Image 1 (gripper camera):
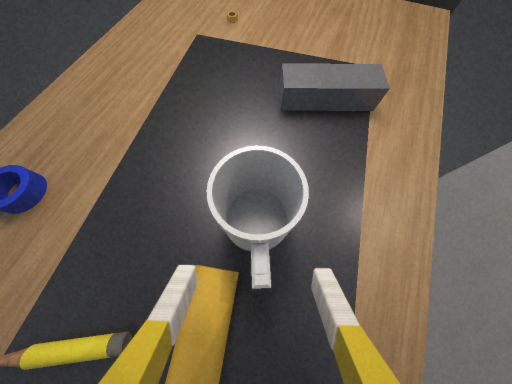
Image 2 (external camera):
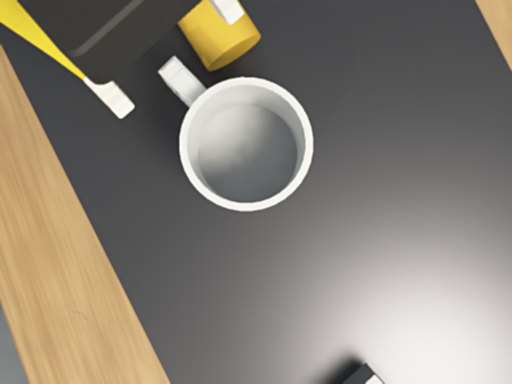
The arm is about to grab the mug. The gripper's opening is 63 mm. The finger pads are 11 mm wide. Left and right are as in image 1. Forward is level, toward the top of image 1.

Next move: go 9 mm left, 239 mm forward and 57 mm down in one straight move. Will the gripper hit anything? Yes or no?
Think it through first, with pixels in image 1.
Path of the gripper's tip: (254, 277) to (247, 68)
Height above the table: 86 mm to 29 mm
After 36 mm, a finger hits the mug at (302, 214).
Answer: Yes
